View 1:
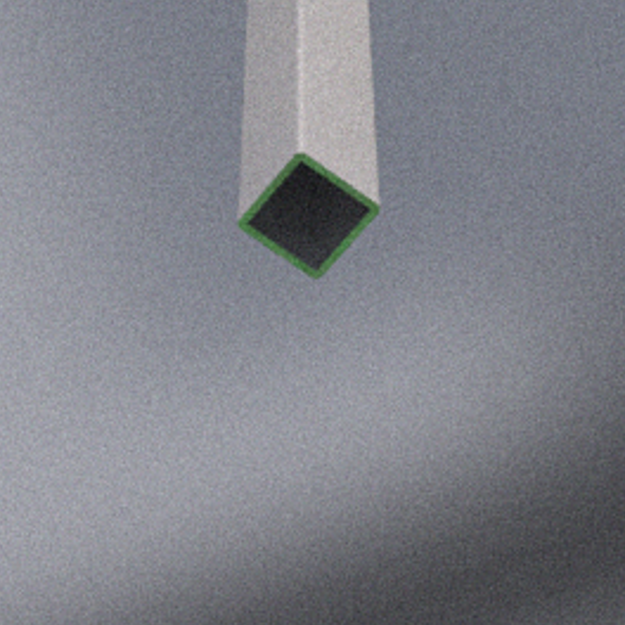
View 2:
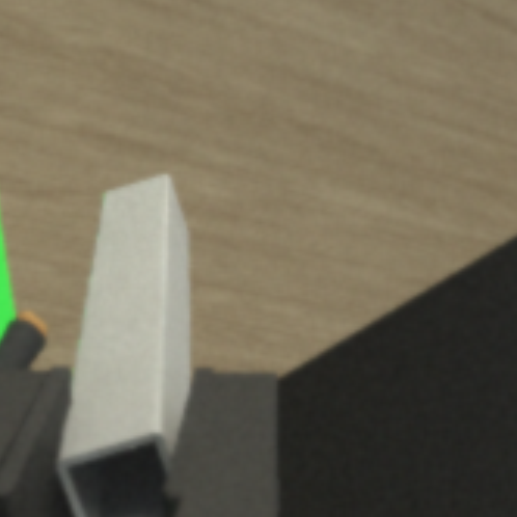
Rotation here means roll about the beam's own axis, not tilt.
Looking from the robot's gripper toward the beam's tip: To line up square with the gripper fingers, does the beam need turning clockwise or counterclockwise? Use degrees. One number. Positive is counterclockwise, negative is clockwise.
-16.1
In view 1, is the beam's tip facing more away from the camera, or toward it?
toward
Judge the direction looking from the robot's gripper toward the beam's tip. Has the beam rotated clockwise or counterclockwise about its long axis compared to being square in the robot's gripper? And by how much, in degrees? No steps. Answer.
16.1° counterclockwise
